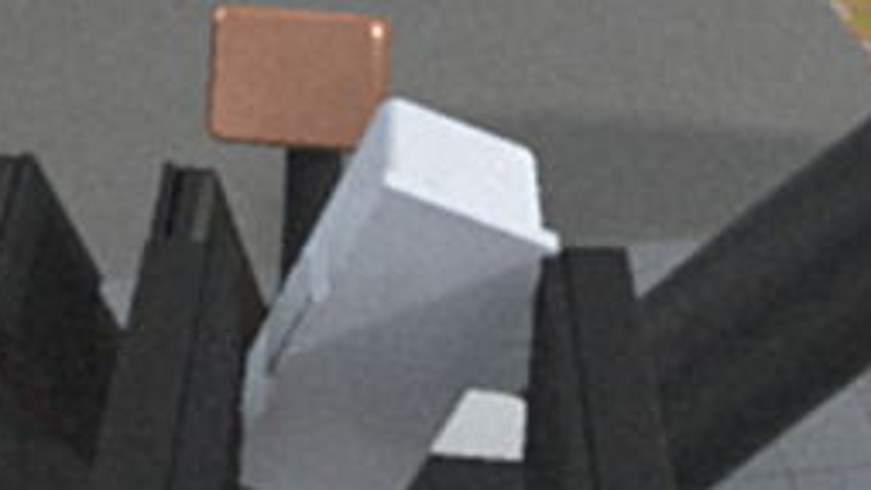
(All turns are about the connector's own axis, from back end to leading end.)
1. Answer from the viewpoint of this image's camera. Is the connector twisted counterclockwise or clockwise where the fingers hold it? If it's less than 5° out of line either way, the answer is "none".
clockwise
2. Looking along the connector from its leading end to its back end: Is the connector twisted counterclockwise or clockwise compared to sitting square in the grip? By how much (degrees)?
counterclockwise, 24°
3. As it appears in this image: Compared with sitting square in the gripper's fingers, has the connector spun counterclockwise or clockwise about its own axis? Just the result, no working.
clockwise
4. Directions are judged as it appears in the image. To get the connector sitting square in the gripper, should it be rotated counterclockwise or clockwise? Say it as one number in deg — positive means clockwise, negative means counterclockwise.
-24
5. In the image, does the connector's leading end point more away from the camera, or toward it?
away
